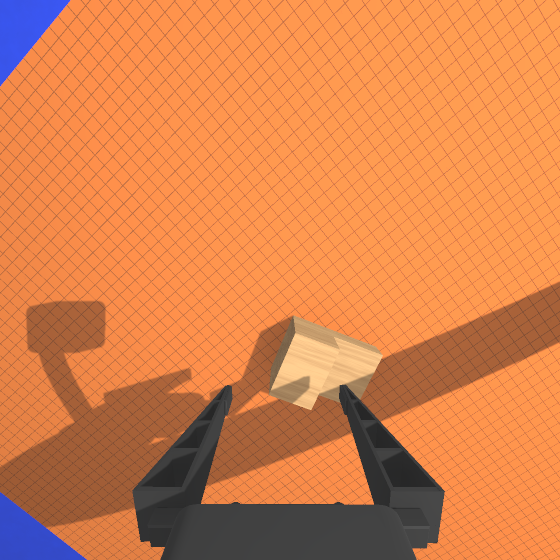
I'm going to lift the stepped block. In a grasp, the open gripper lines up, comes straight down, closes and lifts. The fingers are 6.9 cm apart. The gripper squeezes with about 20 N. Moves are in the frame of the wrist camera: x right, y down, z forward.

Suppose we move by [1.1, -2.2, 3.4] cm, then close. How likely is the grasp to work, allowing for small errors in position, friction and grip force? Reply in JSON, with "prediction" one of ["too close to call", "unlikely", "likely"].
{"prediction": "likely"}

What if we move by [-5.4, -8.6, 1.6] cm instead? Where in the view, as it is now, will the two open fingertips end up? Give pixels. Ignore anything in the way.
[161, 261] and [257, 259]

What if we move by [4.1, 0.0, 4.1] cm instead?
[292, 368] and [377, 368]
